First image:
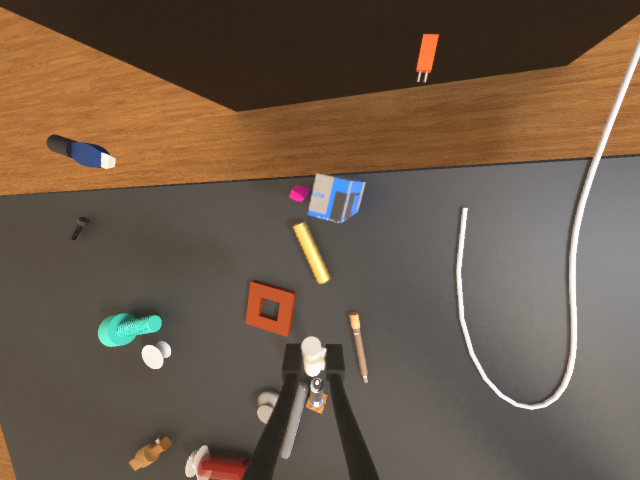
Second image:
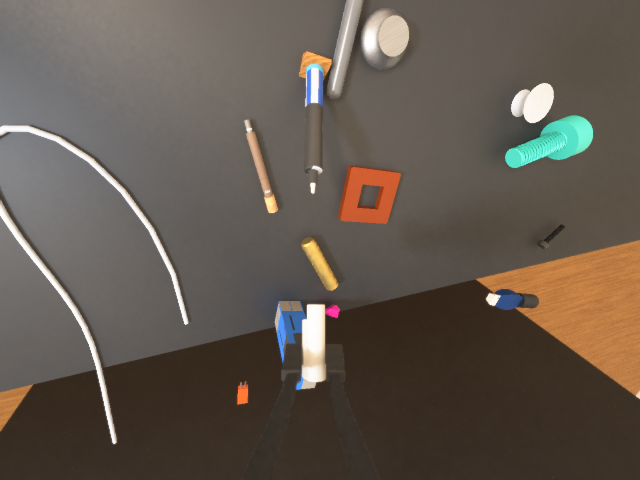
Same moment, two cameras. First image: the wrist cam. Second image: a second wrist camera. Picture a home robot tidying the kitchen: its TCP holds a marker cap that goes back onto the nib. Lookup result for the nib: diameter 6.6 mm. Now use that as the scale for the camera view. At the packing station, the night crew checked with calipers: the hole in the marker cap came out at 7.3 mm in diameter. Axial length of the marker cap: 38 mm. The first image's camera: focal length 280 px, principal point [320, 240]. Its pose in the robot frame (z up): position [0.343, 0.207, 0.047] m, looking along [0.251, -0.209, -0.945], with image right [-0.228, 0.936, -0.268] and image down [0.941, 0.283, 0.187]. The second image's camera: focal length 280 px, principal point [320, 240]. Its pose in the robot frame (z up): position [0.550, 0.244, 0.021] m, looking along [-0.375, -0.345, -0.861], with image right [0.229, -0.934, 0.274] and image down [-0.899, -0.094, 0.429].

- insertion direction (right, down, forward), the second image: [0.01, -0.97, 0.24]
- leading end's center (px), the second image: [316, 304]
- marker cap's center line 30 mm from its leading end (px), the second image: [316, 362]
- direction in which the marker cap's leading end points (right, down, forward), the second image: [0.00, -0.97, 0.22]
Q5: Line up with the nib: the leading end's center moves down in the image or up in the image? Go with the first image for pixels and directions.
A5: up
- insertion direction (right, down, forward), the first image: [-0.01, 0.62, 0.78]
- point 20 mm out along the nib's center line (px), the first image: [317, 375]
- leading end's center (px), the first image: [312, 367]
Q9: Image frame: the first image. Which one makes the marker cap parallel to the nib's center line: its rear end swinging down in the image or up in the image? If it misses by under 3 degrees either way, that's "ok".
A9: ok
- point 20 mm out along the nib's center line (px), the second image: [312, 222]
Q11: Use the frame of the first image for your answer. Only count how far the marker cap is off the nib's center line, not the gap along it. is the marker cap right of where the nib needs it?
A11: no
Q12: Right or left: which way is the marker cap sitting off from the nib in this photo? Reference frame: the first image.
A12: left
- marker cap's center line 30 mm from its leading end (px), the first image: [311, 351]
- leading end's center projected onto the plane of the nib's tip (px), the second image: [317, 188]
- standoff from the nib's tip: 69.7 mm
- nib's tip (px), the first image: [317, 381]
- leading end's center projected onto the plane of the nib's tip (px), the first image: [313, 390]
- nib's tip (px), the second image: [312, 192]
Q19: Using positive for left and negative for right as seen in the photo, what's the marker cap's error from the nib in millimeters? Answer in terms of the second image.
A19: -2.8 mm
